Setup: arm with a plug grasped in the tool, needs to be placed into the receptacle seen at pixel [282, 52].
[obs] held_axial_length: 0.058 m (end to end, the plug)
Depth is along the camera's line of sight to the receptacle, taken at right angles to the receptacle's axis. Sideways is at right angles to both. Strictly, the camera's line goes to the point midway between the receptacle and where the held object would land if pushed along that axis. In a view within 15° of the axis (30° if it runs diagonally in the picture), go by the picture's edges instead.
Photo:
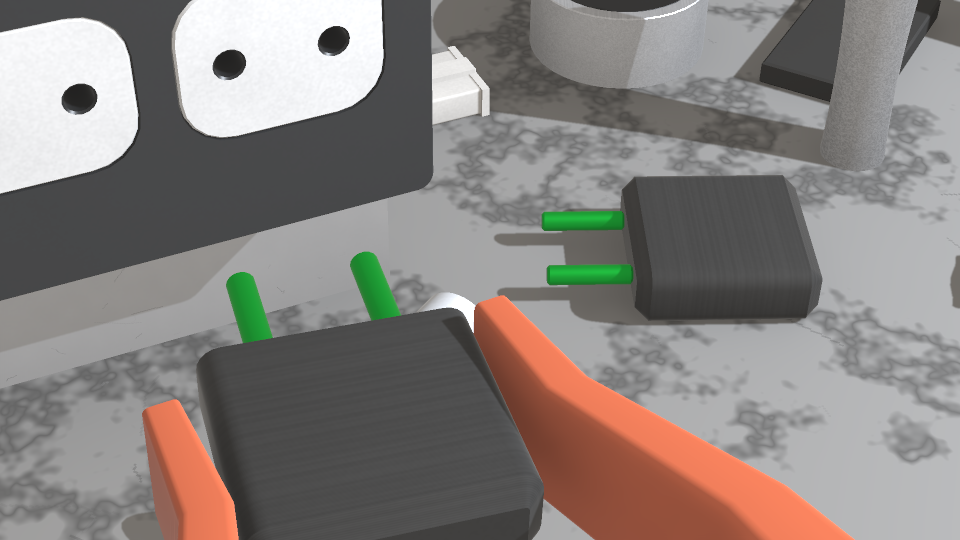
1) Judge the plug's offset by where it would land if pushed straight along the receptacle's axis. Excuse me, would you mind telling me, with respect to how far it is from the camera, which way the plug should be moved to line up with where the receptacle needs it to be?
Nearer the camera
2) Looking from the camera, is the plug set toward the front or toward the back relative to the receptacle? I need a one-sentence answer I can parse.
It is set toward the back.
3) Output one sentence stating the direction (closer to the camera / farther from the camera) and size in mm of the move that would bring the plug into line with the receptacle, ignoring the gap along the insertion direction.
Move it 1 mm closer to the camera.
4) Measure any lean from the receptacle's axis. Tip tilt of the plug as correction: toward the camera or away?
As correction, the tip should be tilted 3° toward the camera.
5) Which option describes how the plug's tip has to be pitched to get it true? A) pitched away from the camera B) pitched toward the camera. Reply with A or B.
B
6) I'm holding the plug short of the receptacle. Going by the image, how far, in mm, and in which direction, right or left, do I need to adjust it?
16 mm, right
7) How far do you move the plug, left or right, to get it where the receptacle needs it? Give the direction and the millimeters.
16 mm right
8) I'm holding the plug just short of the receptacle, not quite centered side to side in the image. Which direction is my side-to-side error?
Leftward.
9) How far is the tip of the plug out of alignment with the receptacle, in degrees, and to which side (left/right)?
7 degrees, right
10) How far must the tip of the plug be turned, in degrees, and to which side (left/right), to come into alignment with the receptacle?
7 degrees, left
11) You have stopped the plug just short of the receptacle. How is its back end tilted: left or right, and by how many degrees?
Left, 7°
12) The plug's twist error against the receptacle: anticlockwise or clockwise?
The twist error is clockwise.
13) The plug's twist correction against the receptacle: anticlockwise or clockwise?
The twist correction is anticlockwise.
